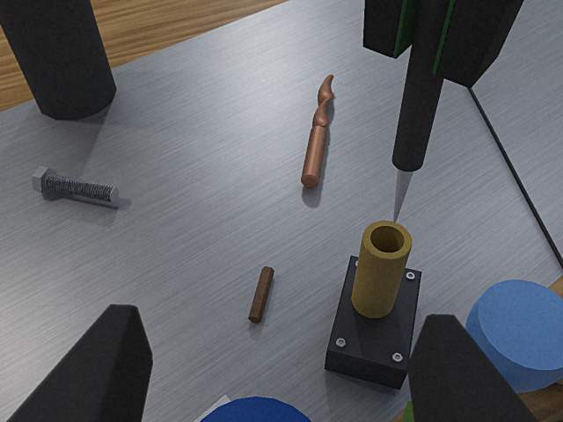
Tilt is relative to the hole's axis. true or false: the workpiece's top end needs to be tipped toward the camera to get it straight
false
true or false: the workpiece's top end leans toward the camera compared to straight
true
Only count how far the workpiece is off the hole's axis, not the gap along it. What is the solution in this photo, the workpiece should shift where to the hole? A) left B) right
A
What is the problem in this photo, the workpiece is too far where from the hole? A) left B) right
B
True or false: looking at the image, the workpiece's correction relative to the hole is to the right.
False
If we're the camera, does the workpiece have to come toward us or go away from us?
toward us
